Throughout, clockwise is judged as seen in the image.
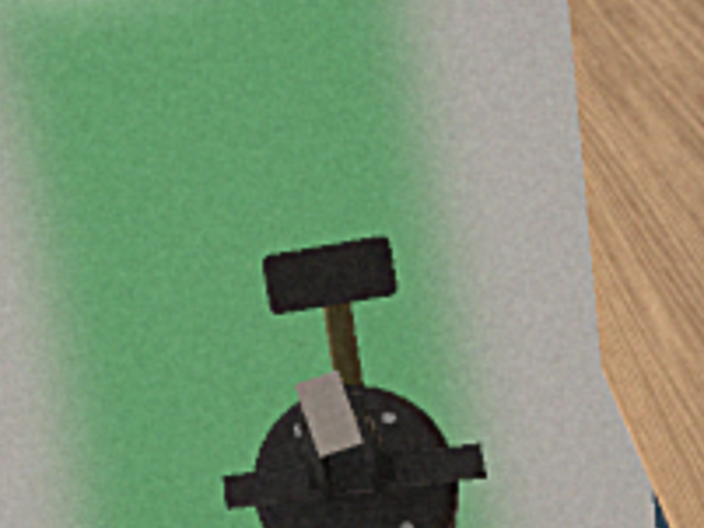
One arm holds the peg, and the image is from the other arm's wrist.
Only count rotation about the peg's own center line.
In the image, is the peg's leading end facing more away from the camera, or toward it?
toward
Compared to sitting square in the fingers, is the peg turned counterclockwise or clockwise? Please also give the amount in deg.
11° counterclockwise
